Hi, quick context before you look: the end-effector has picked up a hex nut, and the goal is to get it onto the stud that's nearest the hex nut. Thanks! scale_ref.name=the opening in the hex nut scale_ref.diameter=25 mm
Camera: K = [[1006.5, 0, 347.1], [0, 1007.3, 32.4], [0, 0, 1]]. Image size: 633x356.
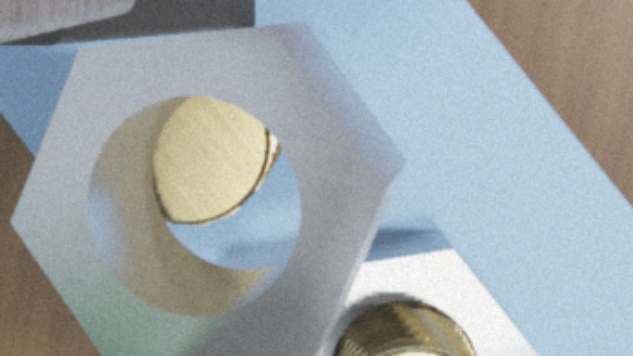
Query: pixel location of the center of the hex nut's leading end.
(241, 176)

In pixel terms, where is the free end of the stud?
(187, 143)

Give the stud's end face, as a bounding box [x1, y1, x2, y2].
[110, 65, 265, 220]

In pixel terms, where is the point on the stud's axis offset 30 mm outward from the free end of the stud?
(148, 163)

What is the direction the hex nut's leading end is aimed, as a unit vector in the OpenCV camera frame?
[0.17, -0.03, 0.99]

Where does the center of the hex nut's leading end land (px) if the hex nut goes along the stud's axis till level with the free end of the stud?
(247, 169)

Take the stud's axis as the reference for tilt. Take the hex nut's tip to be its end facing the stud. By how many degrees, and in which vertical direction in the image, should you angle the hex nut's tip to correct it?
3° down

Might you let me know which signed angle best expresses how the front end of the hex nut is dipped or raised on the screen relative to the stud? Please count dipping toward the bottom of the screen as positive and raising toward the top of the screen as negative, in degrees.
-3°

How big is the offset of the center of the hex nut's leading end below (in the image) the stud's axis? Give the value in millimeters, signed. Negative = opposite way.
4

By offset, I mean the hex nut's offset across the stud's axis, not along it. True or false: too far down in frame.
True

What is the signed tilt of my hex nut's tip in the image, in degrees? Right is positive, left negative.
10°
